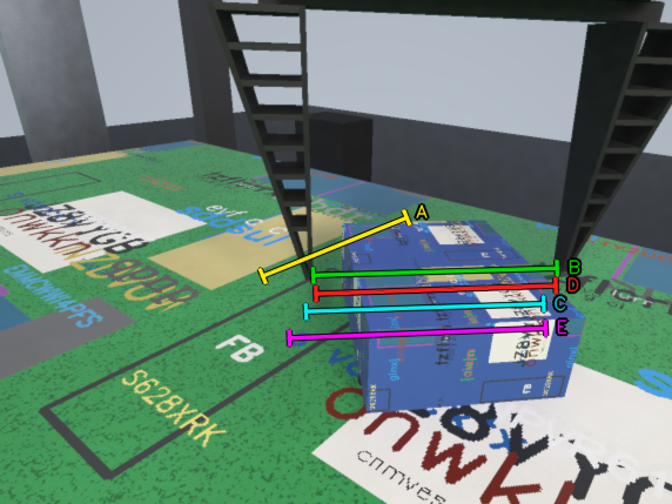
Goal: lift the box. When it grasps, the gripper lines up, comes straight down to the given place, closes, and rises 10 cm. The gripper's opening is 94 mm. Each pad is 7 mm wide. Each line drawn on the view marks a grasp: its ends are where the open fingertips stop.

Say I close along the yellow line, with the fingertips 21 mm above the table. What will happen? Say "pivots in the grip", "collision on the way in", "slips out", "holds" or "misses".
slips out
